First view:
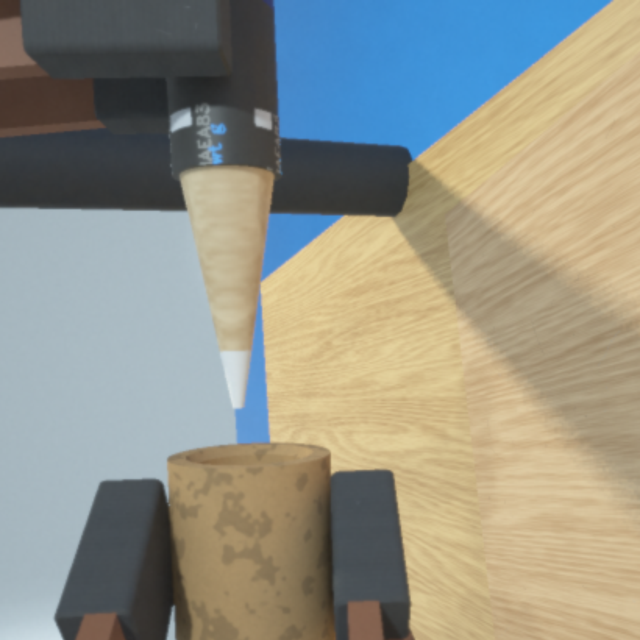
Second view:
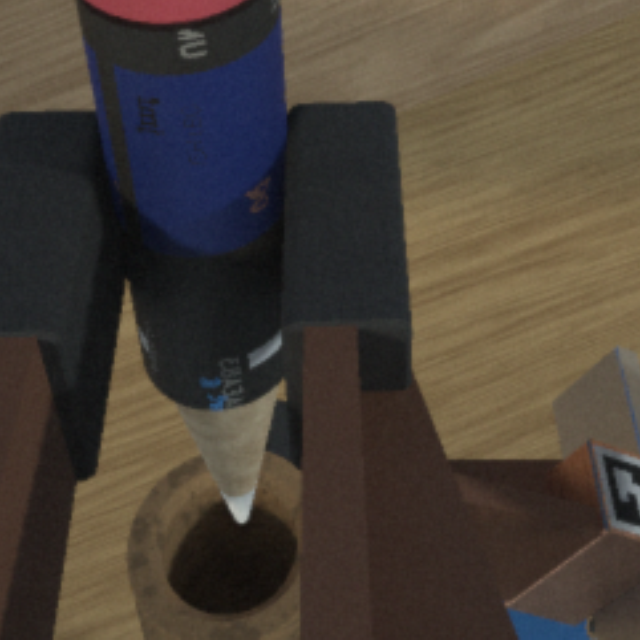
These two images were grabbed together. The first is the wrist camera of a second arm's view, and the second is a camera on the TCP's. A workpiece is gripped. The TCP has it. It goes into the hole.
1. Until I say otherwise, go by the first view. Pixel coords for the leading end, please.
(238, 407)

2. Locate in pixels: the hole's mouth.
(250, 454)

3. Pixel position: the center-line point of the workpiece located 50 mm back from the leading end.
(223, 104)

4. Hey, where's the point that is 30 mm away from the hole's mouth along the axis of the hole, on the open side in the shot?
(243, 280)

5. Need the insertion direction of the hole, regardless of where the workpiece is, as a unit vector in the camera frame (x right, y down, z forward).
[0.03, 1.00, 0.08]

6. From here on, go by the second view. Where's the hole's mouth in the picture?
(229, 540)

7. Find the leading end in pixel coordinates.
(241, 516)

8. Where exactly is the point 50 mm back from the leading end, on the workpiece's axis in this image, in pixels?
(213, 276)

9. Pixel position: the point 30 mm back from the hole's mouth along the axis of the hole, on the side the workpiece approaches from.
(210, 414)

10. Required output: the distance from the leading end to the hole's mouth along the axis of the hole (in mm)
8.4 mm

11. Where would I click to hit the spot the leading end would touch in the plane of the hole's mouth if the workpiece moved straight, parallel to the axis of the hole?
(246, 548)

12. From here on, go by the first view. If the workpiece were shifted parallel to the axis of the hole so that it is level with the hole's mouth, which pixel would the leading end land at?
(240, 456)

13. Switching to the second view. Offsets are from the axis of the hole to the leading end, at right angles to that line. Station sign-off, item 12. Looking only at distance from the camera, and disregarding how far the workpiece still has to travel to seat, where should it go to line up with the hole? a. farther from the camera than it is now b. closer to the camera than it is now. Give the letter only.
a

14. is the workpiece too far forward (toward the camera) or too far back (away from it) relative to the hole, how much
too far forward, 1.8 mm

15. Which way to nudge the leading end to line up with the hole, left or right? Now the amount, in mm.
left, 2.1 mm

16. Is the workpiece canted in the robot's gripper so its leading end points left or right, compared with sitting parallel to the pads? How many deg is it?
0°

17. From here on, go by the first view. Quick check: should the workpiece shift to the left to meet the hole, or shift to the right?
It should shift to the right.

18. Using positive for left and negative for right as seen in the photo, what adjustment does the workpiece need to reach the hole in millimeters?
-1.6 mm
